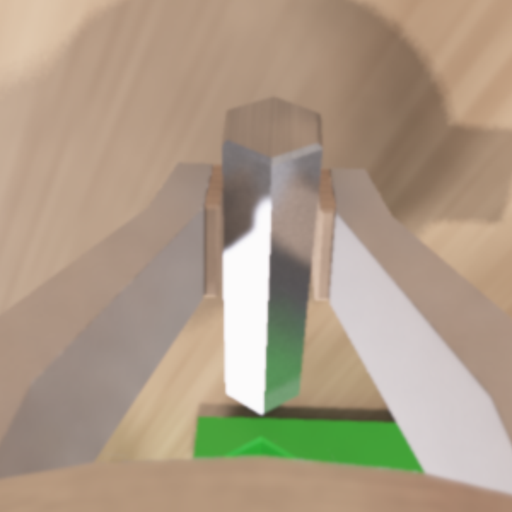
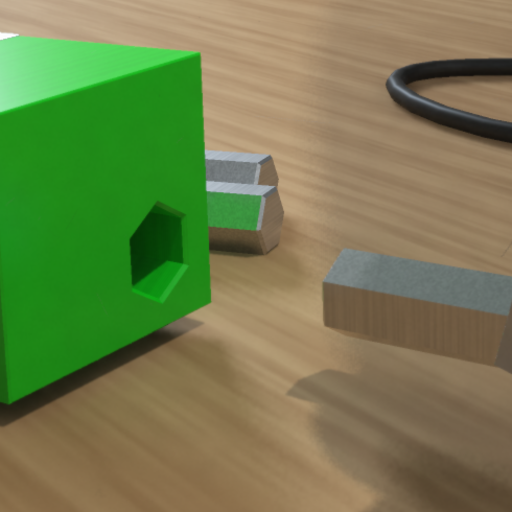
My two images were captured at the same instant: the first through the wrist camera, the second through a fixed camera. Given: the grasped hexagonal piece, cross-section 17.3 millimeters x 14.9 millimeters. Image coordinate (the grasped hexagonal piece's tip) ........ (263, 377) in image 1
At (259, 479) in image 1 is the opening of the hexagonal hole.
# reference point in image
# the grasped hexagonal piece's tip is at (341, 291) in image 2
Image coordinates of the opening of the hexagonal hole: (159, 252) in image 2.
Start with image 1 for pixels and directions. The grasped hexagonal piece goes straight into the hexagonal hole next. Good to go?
No. Shift the grasped hexagonal piece 0.9 mm towards the camera. Then push it straight in.
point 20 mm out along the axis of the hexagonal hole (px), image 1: (261, 437)
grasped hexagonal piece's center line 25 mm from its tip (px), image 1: (266, 301)
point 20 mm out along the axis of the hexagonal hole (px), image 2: (241, 268)
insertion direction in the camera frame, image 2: [-0.78, -0.11, 0.62]
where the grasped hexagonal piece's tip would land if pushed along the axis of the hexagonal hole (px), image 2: (160, 257)
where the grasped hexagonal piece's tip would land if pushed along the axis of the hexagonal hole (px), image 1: (260, 475)

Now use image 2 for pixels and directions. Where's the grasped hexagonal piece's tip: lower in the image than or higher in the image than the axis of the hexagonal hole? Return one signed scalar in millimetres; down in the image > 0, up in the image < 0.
0.9
